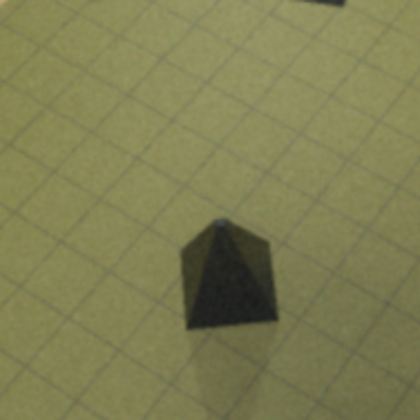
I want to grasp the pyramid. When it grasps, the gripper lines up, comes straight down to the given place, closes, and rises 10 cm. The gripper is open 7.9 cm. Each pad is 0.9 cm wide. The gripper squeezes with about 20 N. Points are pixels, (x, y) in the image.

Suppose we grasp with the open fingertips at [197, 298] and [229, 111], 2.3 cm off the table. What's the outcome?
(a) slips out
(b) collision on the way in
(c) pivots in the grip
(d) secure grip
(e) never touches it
d
